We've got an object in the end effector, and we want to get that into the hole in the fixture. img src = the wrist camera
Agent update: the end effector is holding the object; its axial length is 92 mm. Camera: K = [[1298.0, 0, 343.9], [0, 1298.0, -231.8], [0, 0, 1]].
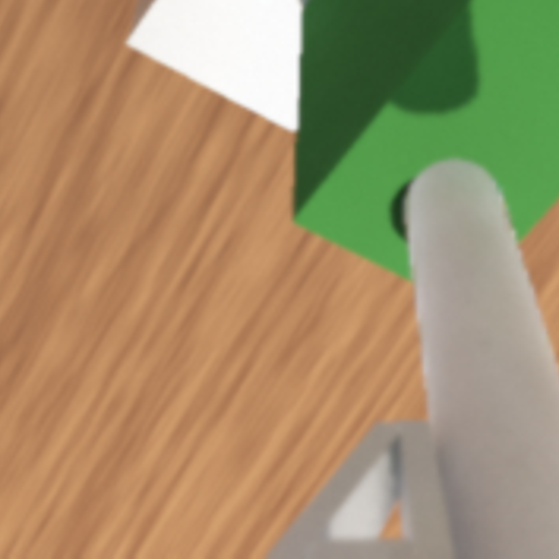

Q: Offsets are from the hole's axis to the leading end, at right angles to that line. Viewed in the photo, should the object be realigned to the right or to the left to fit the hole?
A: Left

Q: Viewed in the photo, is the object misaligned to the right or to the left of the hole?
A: Right

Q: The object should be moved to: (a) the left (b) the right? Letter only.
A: a

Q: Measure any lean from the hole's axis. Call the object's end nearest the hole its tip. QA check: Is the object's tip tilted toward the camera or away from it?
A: The tip is tilted 20° away from the camera.

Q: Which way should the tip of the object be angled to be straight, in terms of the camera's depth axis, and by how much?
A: Toward the camera, 20°

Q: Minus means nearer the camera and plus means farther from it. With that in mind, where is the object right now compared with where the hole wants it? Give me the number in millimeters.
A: -9 mm
